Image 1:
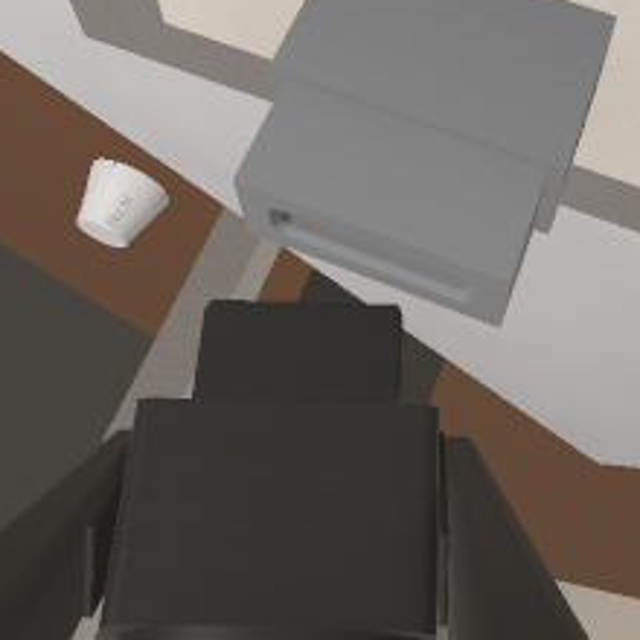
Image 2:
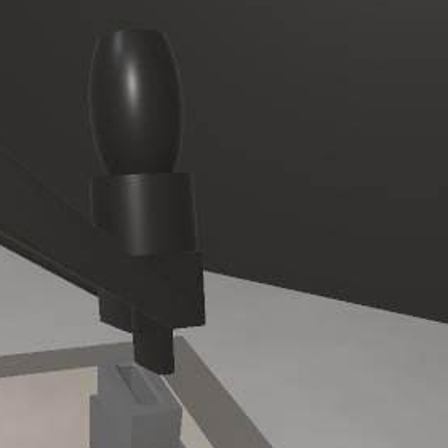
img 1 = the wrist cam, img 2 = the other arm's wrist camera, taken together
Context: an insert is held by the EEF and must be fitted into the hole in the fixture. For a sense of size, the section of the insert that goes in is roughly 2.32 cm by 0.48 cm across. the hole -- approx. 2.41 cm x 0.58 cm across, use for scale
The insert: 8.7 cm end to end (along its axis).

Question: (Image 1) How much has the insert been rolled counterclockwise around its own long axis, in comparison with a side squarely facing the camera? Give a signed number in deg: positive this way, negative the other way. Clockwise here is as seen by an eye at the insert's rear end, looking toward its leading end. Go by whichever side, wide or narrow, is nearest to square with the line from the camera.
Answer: 5.6

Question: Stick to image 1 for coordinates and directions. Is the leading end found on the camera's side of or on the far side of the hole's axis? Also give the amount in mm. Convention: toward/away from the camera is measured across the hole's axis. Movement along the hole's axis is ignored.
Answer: Far side, 4 mm

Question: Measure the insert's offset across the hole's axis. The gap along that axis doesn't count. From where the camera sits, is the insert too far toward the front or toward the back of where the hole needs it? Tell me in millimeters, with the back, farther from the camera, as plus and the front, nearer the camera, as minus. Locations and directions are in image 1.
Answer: +4 mm

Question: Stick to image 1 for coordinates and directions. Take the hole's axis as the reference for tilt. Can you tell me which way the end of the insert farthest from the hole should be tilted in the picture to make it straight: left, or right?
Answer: Left

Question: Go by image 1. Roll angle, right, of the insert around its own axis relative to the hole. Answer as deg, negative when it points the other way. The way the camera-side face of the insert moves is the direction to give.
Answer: 0.0
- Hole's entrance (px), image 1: (369, 255)
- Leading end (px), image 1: (305, 308)
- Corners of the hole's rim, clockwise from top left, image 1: (275, 211), (466, 283), (463, 300), (279, 230)
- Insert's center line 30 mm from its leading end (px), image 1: (280, 602)
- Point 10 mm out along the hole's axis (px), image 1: (335, 335)
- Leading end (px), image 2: (154, 368)
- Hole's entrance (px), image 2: (138, 382)
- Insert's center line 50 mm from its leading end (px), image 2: (141, 189)
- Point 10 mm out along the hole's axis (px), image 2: (140, 354)
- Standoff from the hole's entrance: 8 mm
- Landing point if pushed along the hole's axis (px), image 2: (152, 390)
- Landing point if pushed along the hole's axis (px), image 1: (331, 249)

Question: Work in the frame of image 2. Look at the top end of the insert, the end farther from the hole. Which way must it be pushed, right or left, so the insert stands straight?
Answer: Right

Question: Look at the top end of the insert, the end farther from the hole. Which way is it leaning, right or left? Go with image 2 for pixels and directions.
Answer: Left

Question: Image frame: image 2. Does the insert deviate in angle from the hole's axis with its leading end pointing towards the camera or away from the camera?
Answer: Towards

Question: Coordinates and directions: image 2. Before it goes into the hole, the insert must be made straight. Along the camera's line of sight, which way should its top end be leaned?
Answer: Toward the camera
